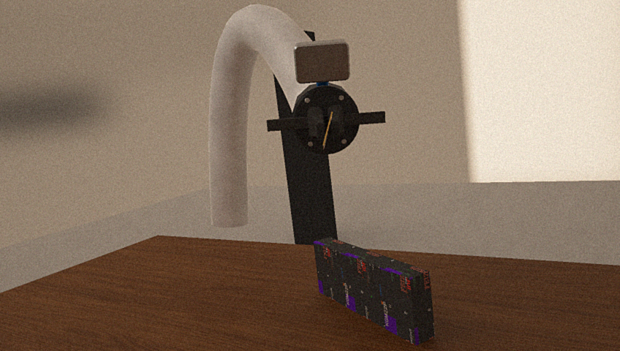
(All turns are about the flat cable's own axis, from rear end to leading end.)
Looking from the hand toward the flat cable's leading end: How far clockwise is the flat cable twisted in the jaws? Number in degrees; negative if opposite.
-19
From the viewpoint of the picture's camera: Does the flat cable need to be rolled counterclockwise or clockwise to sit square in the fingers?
Counterclockwise
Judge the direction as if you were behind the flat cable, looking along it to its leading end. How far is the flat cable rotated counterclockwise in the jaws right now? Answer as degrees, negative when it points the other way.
19
